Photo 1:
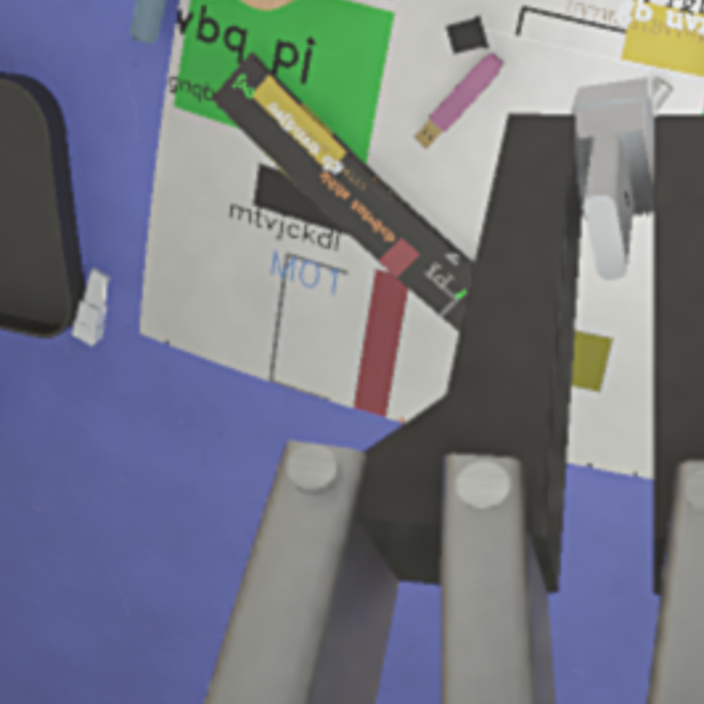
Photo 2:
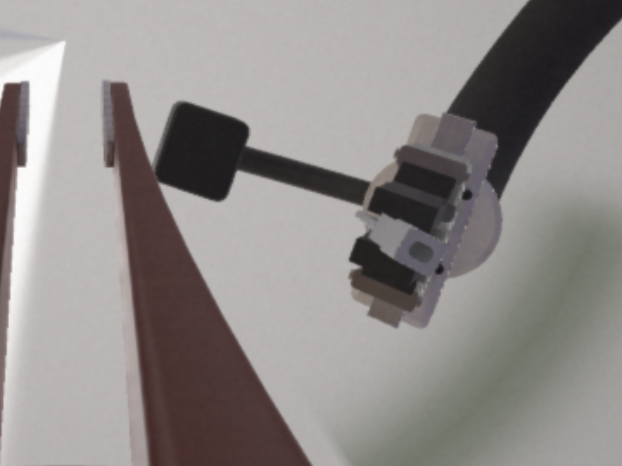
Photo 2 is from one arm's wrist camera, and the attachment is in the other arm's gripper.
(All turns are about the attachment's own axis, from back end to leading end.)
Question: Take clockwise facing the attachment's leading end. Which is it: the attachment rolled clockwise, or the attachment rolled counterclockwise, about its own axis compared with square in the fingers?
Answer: clockwise
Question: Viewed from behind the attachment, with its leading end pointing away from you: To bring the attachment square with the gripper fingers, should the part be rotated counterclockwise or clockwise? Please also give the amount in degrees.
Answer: clockwise, 9°
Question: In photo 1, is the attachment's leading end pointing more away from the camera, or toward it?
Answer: away
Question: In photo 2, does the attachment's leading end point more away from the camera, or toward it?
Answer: toward
